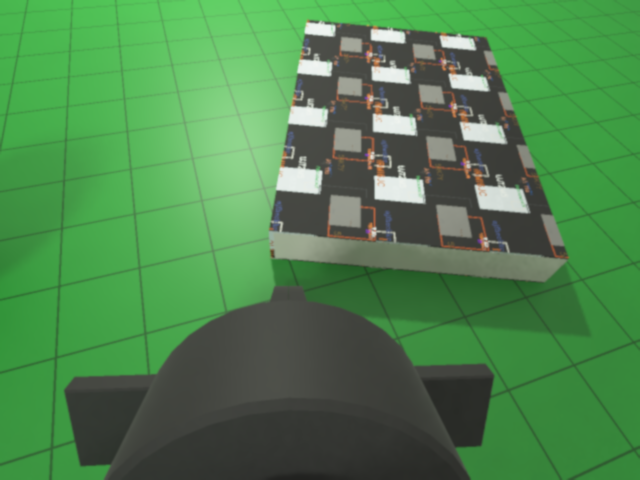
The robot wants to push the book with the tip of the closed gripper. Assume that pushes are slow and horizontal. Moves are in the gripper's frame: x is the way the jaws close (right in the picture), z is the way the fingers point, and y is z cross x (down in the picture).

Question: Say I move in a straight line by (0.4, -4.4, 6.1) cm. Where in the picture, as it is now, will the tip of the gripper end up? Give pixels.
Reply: (295, 173)

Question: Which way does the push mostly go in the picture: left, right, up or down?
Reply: up

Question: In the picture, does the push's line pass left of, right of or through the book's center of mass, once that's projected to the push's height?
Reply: Left of it

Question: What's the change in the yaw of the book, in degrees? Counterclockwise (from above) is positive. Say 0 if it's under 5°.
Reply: -15
